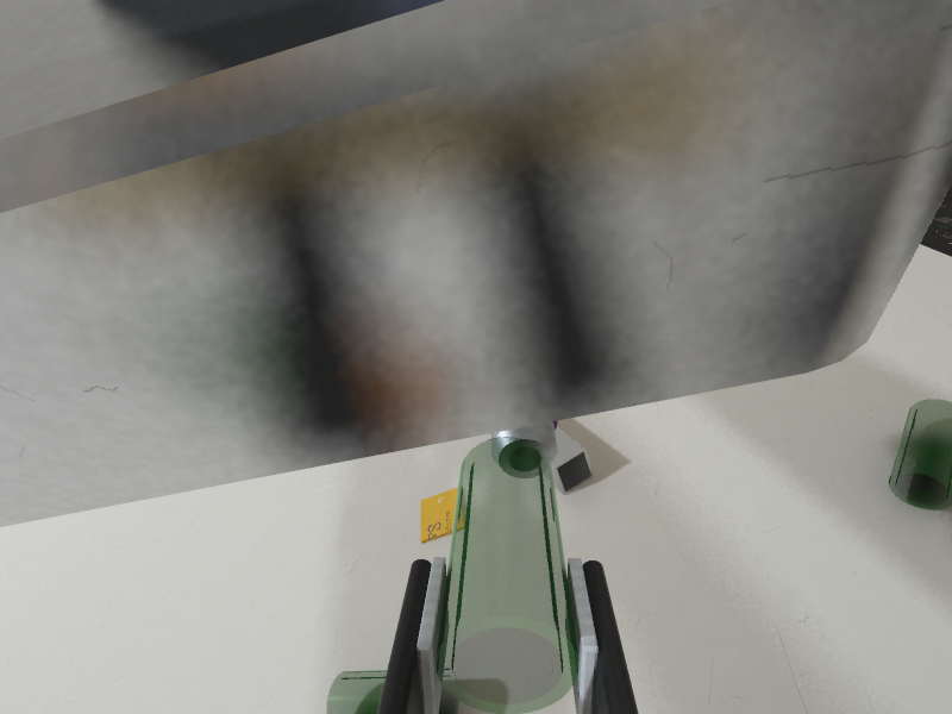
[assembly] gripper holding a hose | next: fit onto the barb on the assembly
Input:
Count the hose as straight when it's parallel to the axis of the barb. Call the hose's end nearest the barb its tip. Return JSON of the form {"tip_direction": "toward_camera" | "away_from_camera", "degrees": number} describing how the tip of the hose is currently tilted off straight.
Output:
{"tip_direction": "away_from_camera", "degrees": 9}

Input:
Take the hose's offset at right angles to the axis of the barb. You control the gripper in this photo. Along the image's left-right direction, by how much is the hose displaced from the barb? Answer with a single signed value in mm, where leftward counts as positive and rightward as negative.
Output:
+4.4 mm

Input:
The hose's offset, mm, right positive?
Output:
-4.4 mm
